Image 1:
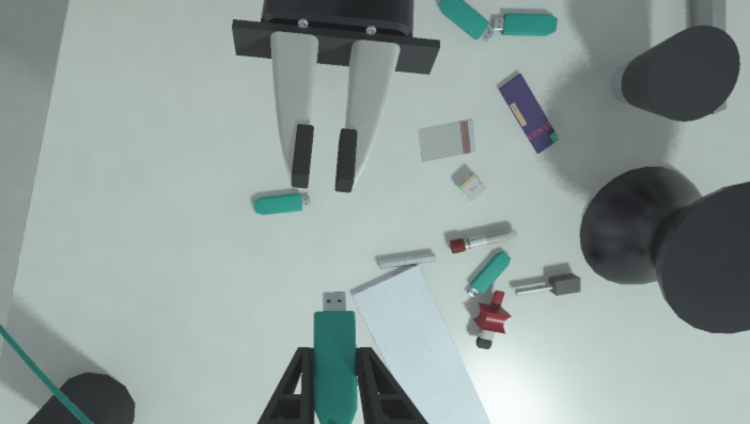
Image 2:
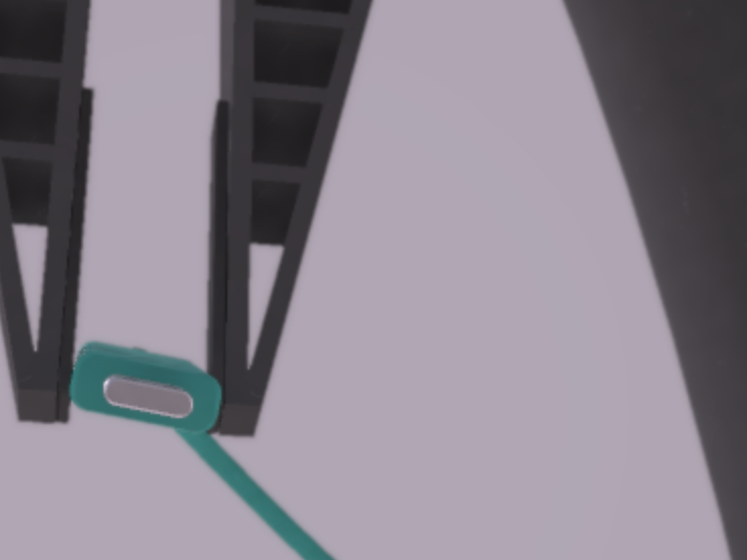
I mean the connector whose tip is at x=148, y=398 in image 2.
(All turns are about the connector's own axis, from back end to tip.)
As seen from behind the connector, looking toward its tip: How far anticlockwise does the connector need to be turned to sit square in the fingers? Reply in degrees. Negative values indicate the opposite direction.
-7
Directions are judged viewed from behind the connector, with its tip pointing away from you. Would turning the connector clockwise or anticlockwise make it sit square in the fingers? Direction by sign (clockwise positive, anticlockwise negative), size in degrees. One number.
7
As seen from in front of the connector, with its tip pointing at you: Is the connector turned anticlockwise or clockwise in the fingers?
Clockwise
